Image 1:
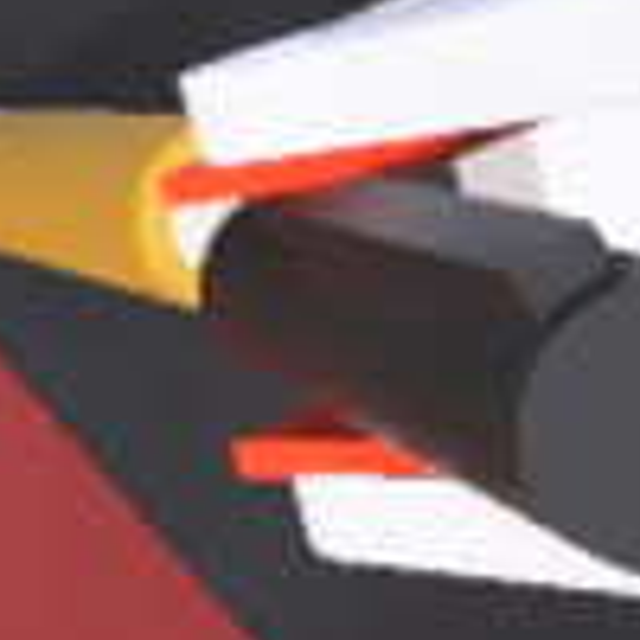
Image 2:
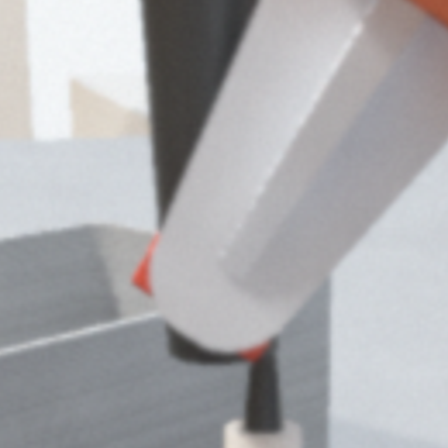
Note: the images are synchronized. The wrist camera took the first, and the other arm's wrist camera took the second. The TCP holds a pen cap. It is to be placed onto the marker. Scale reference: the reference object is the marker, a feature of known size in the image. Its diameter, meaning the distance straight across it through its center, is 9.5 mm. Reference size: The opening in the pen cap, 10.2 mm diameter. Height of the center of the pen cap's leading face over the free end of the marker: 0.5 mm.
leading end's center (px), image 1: [299, 280]
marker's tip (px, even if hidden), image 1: [357, 232]
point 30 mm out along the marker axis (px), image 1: [592, 267]
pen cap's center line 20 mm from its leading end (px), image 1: [413, 323]
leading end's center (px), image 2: [224, 349]
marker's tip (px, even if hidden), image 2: [263, 351]
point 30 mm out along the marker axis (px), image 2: [263, 69]
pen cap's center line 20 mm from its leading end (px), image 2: [211, 164]
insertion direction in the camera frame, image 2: [-0.03, 0.91, 0.42]
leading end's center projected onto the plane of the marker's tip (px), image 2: [224, 354]
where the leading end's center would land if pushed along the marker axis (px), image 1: [296, 280]

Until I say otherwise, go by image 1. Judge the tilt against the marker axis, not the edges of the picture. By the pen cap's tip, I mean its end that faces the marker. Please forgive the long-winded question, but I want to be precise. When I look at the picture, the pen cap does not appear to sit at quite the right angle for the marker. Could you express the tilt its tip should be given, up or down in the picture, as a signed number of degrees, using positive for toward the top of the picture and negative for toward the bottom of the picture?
-2.5°

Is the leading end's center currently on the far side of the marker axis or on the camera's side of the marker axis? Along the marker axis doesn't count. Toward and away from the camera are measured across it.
camera's side

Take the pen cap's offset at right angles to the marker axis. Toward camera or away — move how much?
2.9 mm away from the camera.

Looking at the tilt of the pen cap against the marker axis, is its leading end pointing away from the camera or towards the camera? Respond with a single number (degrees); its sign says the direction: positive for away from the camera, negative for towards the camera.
2.3

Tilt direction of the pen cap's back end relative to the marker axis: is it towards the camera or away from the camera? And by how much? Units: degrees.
2.3° towards

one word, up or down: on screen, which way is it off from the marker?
down

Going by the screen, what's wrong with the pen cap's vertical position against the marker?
It's low
